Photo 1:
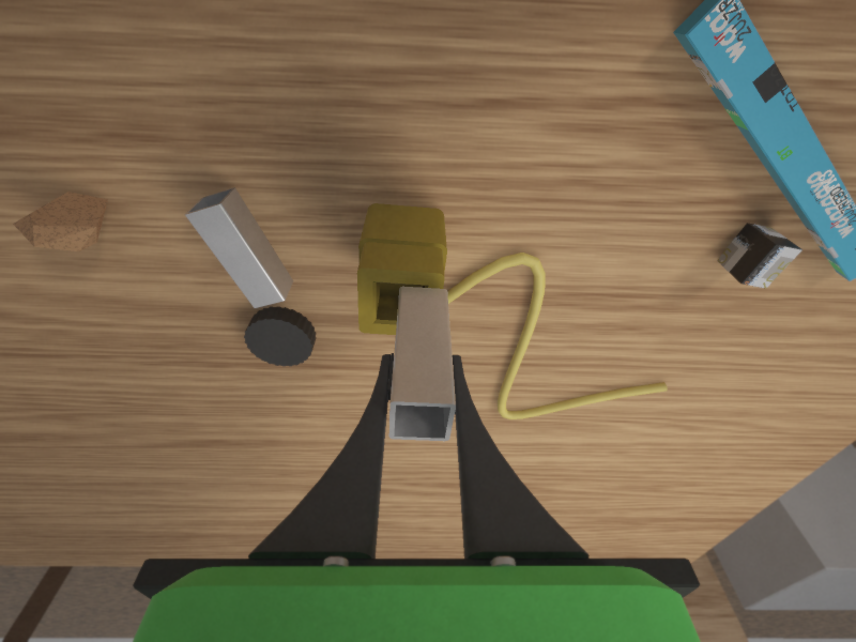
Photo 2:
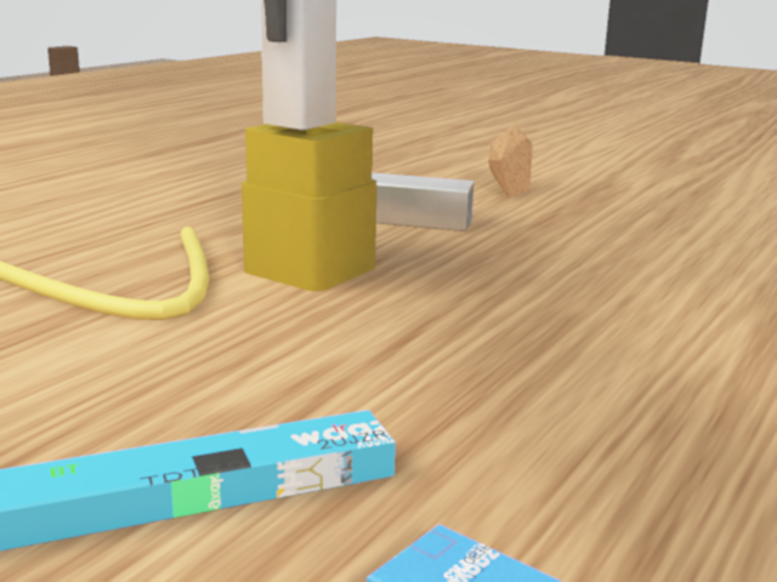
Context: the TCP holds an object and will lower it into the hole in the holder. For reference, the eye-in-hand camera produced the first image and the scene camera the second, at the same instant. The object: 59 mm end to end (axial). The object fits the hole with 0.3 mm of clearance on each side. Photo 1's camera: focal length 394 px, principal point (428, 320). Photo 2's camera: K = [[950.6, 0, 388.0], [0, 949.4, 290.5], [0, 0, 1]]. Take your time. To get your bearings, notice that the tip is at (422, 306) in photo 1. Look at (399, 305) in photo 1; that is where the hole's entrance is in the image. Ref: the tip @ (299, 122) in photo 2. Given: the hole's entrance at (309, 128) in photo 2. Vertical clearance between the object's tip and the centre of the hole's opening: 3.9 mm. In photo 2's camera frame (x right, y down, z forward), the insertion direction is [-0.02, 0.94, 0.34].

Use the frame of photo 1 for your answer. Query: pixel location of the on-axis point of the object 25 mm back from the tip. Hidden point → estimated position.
(421, 347)
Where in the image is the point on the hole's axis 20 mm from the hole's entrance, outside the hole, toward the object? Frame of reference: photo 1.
(397, 336)
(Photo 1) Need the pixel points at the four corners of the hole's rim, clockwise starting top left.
(376, 284), (424, 287), (421, 324), (375, 321)
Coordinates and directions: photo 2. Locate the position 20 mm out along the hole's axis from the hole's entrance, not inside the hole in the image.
(309, 75)
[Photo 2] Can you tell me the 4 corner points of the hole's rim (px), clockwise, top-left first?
(271, 128), (306, 121), (347, 127), (313, 135)
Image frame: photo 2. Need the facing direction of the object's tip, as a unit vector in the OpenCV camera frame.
[-0.02, 0.94, 0.34]
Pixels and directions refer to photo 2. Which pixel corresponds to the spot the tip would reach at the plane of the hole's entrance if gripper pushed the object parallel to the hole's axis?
(299, 132)
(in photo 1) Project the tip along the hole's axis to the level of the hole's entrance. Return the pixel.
(422, 300)
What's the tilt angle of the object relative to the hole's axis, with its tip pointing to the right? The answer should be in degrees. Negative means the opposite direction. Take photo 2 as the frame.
0.0
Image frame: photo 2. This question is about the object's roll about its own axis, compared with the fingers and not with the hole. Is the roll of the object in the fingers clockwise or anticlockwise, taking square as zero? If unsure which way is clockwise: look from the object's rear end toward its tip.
Clockwise
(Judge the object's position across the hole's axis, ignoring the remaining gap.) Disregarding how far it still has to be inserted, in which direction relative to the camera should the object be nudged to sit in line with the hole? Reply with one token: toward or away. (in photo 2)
away
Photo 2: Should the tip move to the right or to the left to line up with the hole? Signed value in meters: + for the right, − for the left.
0.0037
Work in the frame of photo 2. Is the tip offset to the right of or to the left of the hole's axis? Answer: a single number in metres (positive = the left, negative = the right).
0.0037
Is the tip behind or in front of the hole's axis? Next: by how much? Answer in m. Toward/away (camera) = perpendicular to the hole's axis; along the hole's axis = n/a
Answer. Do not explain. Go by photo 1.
0.0029 m in front
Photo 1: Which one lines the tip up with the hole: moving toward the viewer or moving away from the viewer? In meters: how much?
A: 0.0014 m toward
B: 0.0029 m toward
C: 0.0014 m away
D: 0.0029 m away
D
